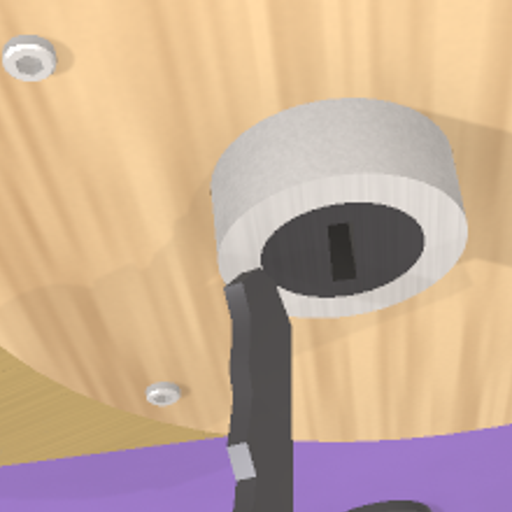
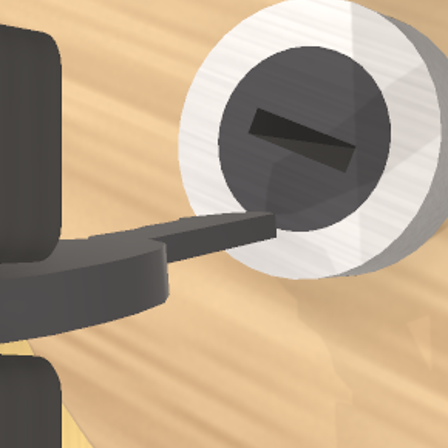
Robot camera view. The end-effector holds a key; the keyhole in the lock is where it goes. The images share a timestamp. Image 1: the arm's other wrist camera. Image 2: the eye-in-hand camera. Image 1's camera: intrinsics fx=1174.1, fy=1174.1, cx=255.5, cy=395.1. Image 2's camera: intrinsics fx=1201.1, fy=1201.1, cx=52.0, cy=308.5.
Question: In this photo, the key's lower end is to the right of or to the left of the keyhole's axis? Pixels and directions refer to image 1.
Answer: Left
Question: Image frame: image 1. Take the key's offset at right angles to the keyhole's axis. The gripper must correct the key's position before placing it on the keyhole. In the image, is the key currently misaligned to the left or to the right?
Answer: To the left
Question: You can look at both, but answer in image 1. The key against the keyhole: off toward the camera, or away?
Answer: toward the camera
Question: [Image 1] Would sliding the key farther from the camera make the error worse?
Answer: No
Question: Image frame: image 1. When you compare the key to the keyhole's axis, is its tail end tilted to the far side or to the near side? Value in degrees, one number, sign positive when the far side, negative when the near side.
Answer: +1
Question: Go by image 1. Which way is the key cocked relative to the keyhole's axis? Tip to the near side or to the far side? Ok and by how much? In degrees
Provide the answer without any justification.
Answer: Near side, 1°
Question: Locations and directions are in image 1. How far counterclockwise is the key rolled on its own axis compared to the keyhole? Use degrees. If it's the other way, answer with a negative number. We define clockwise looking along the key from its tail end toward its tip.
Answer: +25
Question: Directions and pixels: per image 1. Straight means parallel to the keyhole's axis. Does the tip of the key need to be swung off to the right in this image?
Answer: No.
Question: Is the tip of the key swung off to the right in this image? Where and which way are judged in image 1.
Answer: Yes.
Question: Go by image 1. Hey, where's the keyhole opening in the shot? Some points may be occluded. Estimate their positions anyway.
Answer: [342, 252]
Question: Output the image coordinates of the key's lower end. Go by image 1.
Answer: [258, 277]
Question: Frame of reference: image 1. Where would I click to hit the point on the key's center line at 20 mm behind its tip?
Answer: [256, 489]
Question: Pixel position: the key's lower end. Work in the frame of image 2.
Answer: [243, 223]
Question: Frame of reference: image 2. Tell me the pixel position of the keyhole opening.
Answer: [300, 139]
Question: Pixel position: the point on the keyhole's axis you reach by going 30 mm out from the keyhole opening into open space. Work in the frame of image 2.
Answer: [95, 110]
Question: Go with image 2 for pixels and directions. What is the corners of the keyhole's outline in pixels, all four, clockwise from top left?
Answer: [257, 107], [356, 146], [345, 173], [248, 133]
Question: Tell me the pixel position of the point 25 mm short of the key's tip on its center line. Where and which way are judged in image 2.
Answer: [61, 261]
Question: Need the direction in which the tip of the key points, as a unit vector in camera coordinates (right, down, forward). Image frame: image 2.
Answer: [0.59, -0.15, 0.79]
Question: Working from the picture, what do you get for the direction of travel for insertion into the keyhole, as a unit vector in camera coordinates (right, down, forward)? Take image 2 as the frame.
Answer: [0.58, -0.06, 0.82]
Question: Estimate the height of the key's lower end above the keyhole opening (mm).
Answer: 2.1 mm
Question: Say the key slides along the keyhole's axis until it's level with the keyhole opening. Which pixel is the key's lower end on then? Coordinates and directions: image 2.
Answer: [254, 223]
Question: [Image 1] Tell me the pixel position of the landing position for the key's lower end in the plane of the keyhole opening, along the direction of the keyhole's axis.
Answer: [255, 257]
